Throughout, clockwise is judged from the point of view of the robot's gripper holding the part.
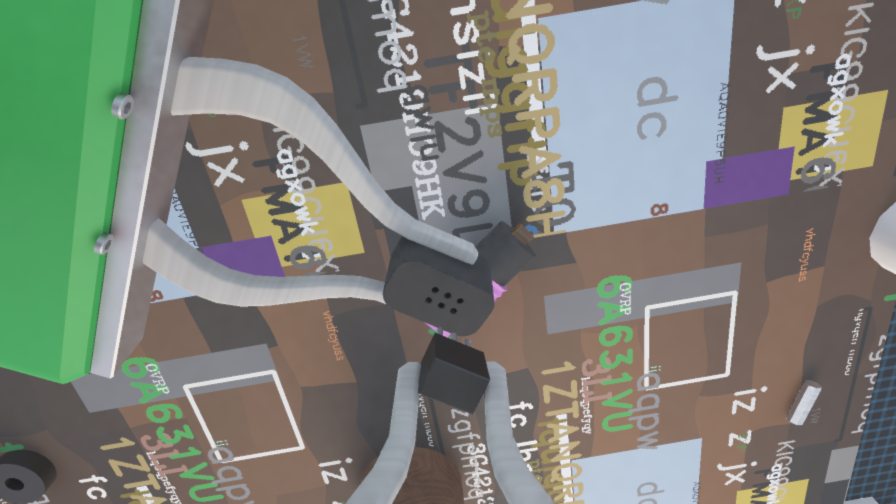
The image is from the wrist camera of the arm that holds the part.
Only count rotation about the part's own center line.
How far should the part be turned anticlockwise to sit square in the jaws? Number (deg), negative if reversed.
+25
